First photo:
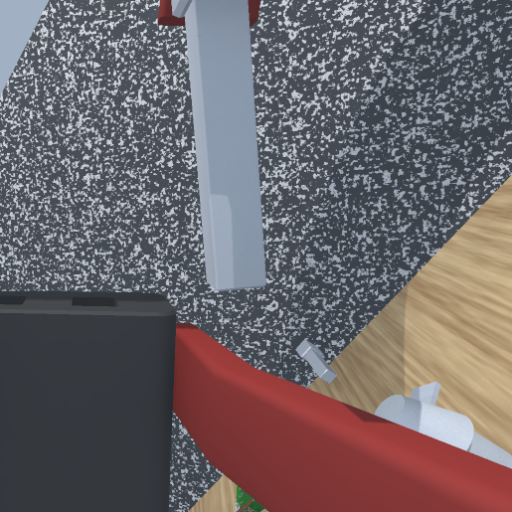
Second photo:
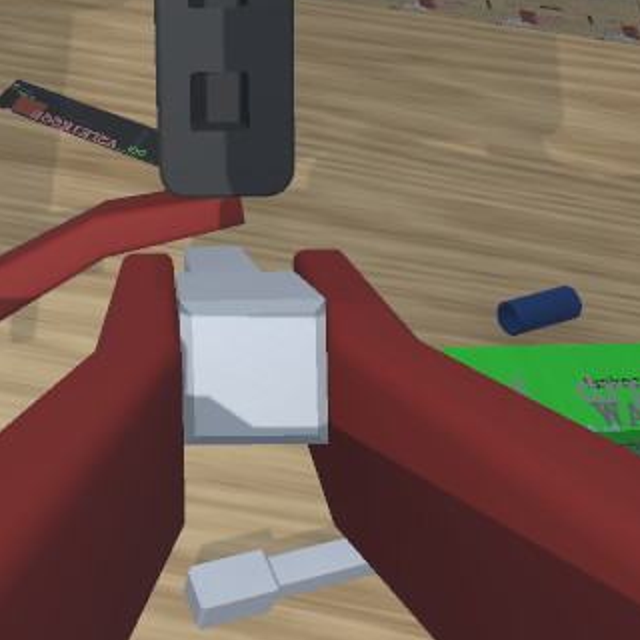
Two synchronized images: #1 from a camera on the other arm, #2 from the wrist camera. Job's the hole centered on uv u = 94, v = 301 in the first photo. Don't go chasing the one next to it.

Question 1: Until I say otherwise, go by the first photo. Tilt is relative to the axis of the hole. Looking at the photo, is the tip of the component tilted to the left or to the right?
To the right.
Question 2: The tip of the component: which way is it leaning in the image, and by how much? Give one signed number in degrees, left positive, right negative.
-7°
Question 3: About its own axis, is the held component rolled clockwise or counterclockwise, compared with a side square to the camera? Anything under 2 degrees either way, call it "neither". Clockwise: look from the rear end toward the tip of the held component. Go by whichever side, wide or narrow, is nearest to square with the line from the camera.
Counterclockwise
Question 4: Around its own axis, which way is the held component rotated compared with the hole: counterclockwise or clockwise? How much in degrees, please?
0 degrees
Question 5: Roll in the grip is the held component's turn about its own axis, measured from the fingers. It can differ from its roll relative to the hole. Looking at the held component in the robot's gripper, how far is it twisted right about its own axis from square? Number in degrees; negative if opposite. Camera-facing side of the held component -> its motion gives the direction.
0
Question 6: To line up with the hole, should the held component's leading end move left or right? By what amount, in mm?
26 mm left
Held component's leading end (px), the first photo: (235, 285)
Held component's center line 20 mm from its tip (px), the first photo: (227, 180)
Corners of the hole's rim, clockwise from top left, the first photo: (72, 296), (116, 297), (118, 306), (71, 305)
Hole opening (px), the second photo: (219, 101)
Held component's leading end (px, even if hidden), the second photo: (212, 274)
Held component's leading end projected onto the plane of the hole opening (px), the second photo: (211, 268)
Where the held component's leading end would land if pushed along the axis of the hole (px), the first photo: (234, 305)
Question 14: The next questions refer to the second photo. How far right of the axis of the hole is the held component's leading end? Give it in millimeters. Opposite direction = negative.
-1
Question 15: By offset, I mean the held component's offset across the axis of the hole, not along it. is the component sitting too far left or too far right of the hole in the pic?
too far left
